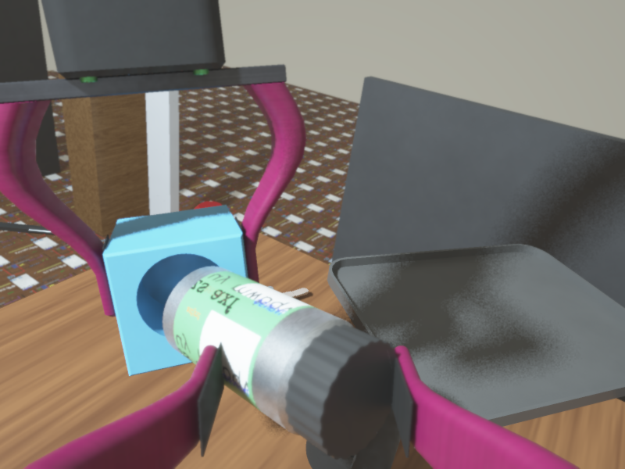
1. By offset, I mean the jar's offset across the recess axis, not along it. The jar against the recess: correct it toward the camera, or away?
toward the camera
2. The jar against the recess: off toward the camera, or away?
away
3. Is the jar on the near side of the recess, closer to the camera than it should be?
No
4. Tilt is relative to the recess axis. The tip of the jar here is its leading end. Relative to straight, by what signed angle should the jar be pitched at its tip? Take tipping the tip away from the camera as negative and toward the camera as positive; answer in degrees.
-2.3°
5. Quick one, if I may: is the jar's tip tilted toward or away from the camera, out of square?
Toward
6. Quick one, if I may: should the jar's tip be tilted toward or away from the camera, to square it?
Away
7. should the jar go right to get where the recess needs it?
no
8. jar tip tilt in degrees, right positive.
-28.4
